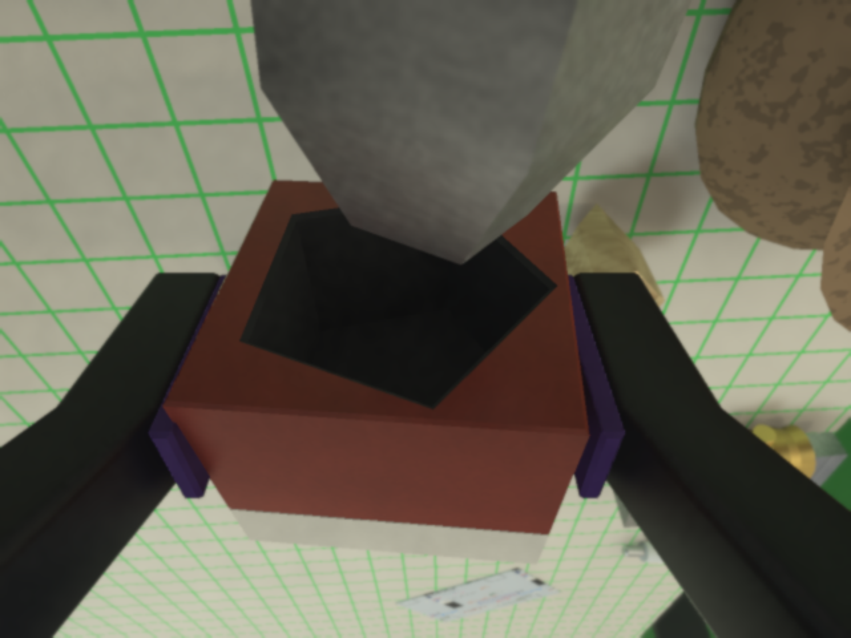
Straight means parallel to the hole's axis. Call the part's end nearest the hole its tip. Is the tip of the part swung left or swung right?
It's swung left.

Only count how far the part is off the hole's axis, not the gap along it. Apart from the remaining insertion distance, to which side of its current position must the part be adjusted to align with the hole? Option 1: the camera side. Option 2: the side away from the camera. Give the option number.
2

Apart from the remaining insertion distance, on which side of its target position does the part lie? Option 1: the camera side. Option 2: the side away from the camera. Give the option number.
1

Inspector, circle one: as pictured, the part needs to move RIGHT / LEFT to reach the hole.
Left
